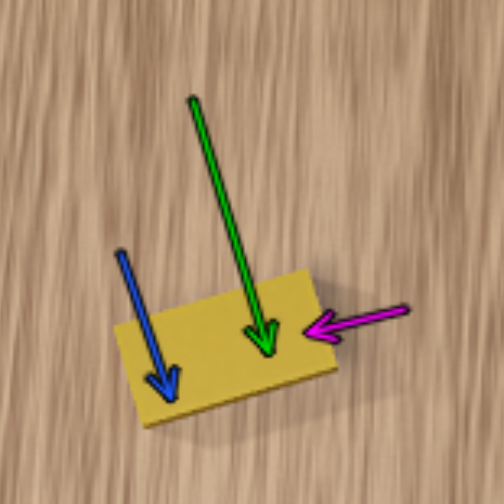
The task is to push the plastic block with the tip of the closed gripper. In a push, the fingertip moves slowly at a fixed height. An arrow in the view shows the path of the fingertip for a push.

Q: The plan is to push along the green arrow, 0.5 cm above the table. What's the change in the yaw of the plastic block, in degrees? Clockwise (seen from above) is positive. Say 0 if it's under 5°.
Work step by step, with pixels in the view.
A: The push goes from (193, 100) to (268, 351).
In the view, it goes mostly down.
The center of mass is at (226, 349).
The push's line passes right of the center of mass.
Pushing down, right of the center of mass, turns it clockwise.
Answer: 26
